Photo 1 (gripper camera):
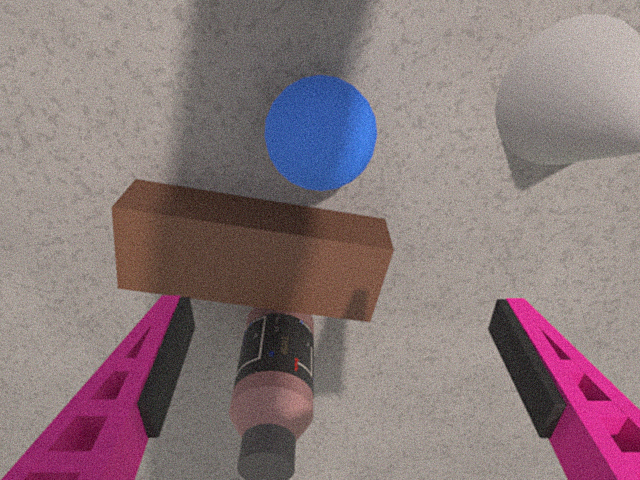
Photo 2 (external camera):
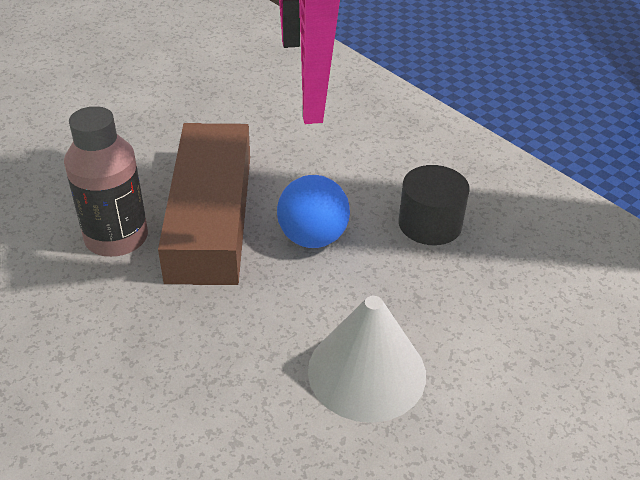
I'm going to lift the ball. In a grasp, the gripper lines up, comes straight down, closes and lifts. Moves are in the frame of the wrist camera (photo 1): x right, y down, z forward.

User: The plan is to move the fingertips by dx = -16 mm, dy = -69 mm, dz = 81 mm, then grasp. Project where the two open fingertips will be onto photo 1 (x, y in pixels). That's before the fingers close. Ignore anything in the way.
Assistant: [210, 125] and [383, 128]

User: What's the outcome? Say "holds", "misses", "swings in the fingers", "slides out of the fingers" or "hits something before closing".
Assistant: holds

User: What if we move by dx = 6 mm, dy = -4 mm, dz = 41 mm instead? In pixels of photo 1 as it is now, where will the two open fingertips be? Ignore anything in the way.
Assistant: [245, 281] and [464, 283]

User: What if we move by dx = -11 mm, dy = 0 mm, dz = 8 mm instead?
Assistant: [162, 307] and [441, 308]

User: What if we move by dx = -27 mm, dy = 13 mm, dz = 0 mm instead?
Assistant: [87, 361] and [386, 363]

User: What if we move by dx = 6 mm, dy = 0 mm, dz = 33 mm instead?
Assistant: [241, 295] and [471, 297]

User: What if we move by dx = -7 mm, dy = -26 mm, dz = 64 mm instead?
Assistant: [221, 222] and [412, 223]

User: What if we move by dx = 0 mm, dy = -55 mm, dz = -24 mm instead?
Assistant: [159, 60] and [536, 66]

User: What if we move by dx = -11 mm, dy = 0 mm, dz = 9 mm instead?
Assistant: [163, 306] and [440, 308]
